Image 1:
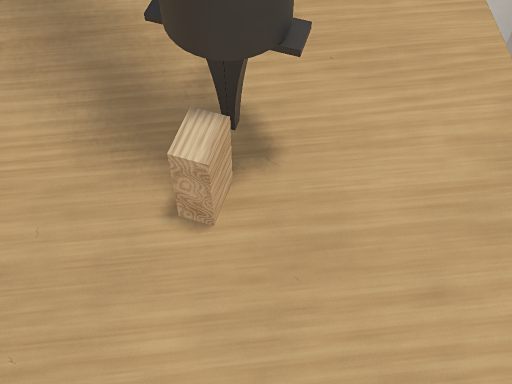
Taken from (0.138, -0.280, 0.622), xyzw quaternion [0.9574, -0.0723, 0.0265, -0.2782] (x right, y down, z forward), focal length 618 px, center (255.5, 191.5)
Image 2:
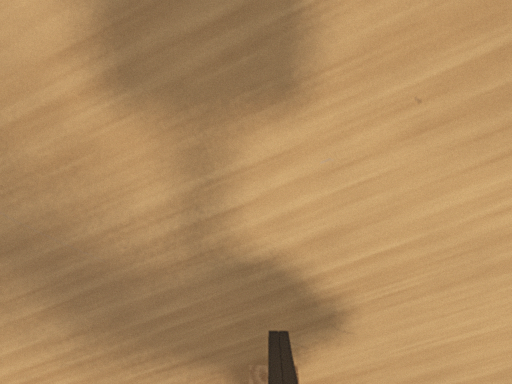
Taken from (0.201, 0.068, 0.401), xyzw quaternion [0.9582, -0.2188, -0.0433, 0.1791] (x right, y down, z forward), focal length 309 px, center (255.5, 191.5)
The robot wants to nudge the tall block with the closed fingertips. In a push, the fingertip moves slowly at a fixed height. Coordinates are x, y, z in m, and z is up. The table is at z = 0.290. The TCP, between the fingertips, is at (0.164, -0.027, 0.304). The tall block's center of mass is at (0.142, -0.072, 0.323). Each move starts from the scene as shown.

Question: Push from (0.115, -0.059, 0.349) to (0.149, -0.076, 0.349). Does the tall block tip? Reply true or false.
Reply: true

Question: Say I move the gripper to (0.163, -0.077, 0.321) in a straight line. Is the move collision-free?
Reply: No
